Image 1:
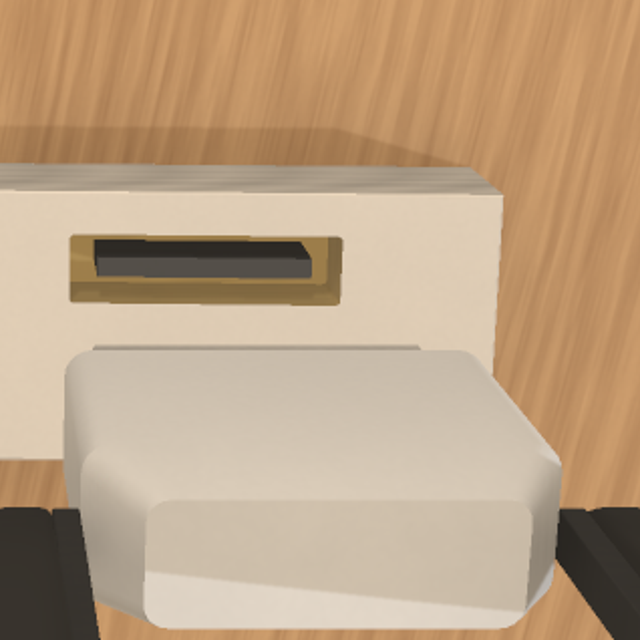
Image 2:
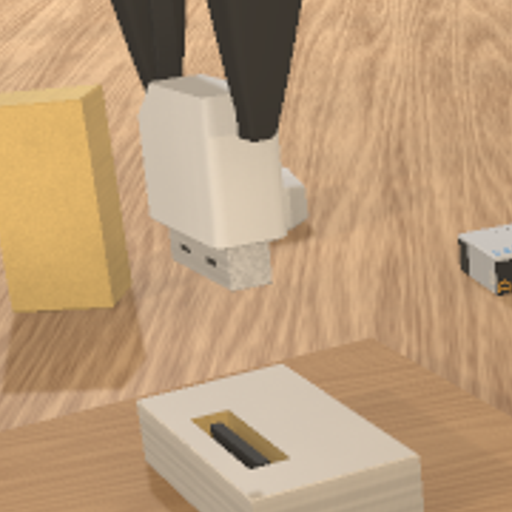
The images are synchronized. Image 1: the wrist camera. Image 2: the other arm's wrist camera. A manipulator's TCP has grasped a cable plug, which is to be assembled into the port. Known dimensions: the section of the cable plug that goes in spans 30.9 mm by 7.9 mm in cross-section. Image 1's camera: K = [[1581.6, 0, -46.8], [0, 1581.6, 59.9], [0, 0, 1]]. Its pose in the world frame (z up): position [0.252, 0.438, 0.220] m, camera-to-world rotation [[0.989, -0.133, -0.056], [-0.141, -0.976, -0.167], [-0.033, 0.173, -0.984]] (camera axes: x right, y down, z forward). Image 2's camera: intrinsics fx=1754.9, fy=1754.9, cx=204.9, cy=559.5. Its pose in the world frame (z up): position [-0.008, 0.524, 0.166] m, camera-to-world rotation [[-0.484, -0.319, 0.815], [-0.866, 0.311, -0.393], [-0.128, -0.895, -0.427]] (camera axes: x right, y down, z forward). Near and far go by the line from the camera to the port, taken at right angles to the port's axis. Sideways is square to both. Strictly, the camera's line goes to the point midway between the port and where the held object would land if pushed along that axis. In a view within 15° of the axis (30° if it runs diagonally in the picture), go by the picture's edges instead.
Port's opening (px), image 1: (205, 270)
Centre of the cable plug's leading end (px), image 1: (254, 382)
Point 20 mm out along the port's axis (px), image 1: (229, 329)
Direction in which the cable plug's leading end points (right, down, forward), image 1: [0.00, -0.21, 0.98]
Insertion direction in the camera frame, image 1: [0.03, -0.17, 0.98]
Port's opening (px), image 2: (238, 438)
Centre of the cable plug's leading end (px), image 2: (220, 271)
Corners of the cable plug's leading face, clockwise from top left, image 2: (171, 260), (210, 252), (273, 283), (231, 292)
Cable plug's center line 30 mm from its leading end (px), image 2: (203, 104)
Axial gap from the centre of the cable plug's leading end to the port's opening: 32 mm
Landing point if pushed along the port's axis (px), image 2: (241, 436)
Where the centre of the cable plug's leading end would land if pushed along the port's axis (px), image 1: (210, 277)
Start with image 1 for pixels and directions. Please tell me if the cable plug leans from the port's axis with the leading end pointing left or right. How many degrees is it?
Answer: Left, 1 deg
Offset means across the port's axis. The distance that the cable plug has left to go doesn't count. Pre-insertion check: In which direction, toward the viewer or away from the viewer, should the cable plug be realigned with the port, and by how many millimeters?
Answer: Toward the viewer, 1 mm
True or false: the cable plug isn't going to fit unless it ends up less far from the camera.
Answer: True
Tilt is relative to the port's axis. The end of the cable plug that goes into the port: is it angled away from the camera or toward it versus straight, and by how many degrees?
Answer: Toward the camera, 3°
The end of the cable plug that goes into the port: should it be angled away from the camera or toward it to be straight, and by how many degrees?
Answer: Away from the camera, 3°
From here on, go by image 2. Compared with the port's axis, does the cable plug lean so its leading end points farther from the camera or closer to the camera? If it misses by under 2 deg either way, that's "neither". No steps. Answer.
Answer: Closer
